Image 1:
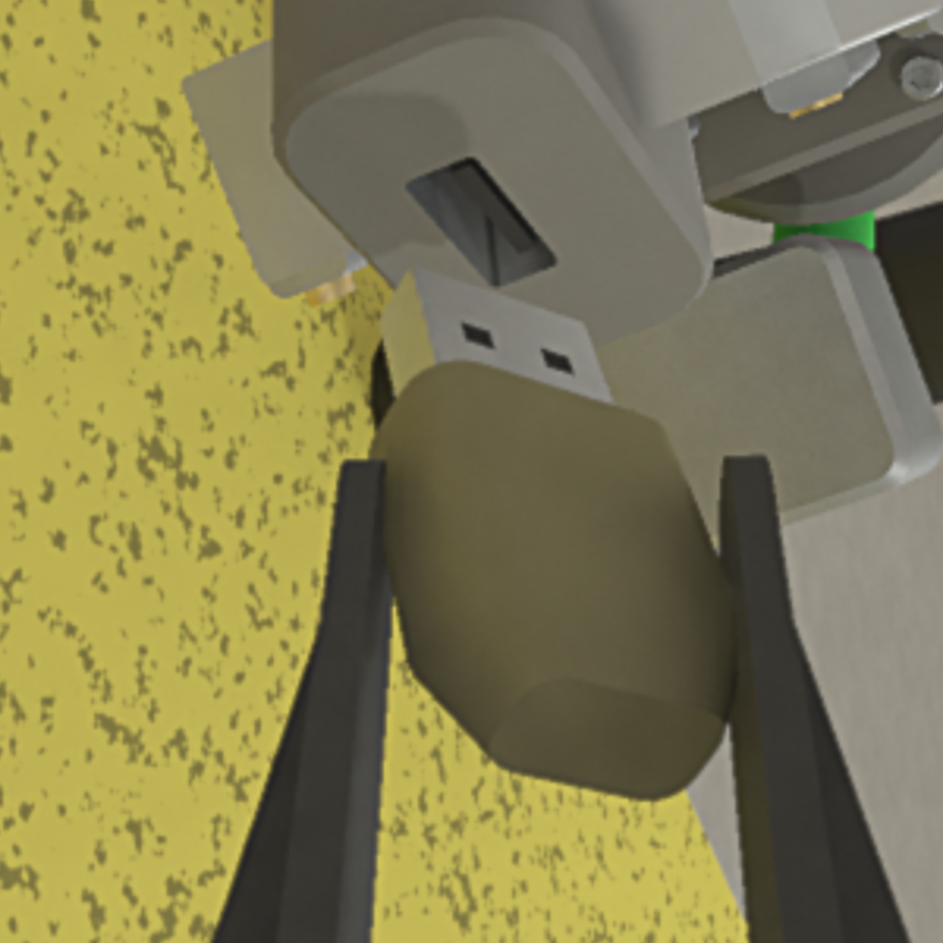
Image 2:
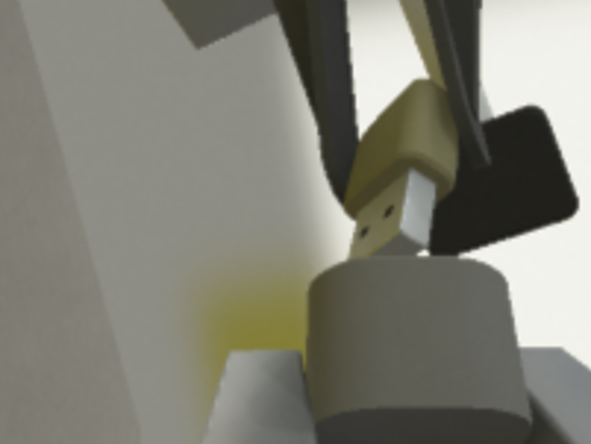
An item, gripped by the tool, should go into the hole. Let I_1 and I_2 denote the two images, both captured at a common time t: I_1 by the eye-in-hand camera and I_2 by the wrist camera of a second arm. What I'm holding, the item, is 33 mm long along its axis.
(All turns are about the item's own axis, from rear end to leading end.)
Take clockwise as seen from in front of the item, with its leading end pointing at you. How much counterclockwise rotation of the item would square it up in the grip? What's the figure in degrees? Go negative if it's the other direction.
-30

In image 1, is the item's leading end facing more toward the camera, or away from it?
Away

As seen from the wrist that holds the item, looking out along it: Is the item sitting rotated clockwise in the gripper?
Yes
